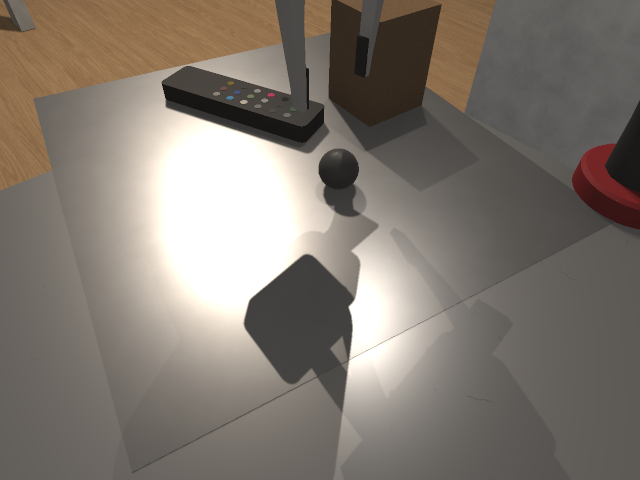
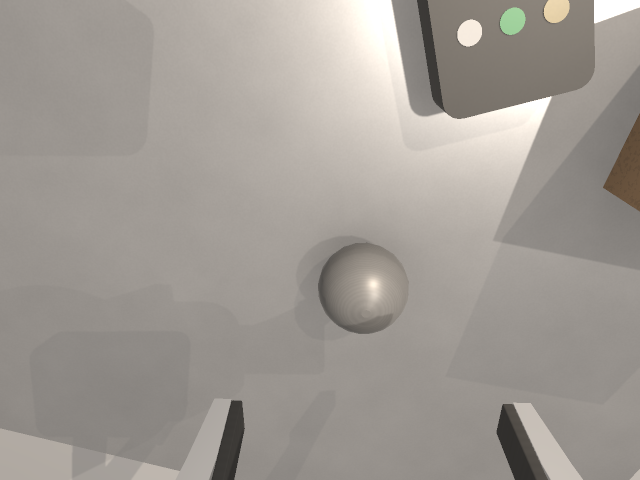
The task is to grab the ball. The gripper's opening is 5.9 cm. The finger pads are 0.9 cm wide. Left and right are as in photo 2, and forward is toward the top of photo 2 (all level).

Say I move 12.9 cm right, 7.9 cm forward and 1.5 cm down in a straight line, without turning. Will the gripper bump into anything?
Yes
